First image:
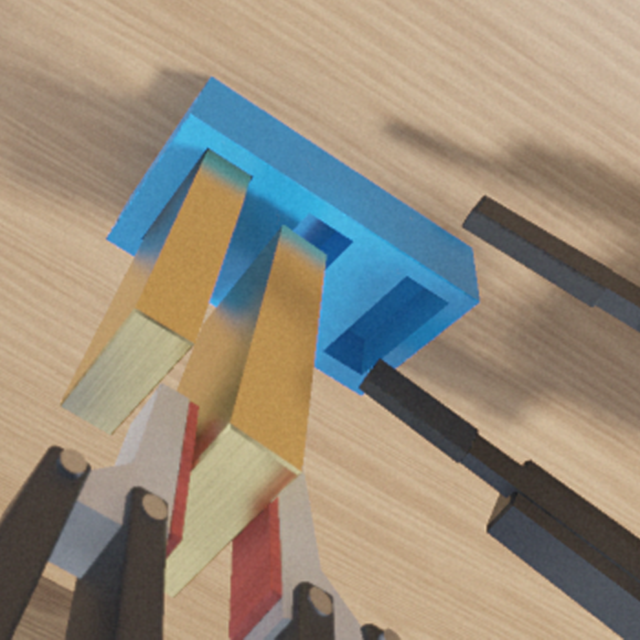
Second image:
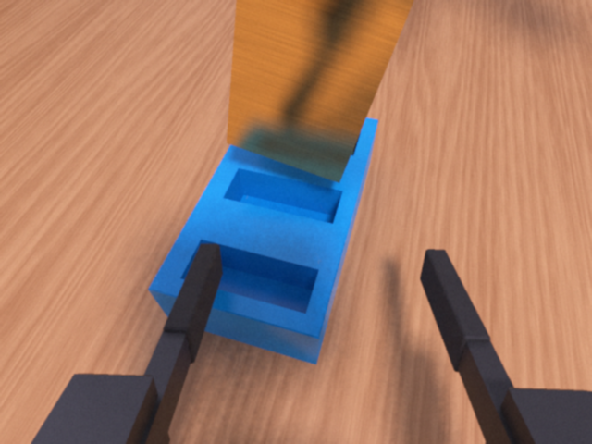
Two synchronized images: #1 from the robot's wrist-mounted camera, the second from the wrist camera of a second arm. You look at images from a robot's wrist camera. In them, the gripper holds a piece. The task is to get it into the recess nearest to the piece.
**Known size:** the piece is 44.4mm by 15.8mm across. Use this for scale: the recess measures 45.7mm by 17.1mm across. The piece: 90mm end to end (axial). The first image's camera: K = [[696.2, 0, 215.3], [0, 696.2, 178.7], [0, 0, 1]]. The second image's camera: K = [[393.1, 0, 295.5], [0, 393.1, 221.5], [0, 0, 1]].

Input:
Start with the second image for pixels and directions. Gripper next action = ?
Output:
Tilt the piece's back end 12 degrees left, pivoting on its tip. Move the piece 3.1 mm left and 7.6 mm towards the camera. Then guide it straight in.
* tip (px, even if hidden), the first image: (262, 289)
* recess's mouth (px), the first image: (290, 270)
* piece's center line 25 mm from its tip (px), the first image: (250, 333)
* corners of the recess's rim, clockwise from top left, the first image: (309, 212), (353, 241), (274, 321), (233, 296)
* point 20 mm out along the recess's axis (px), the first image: (282, 311)
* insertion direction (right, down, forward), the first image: [0.22, -0.52, 0.82]
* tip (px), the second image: (288, 151)
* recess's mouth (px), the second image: (283, 194)
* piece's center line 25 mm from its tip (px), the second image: (301, 95)
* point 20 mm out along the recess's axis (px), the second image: (280, 159)
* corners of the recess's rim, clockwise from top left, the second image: (238, 168), (343, 190), (333, 223), (222, 198)
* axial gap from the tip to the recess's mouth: 16.6 mm
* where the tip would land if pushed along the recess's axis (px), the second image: (289, 180)
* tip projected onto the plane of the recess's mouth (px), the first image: (270, 256)
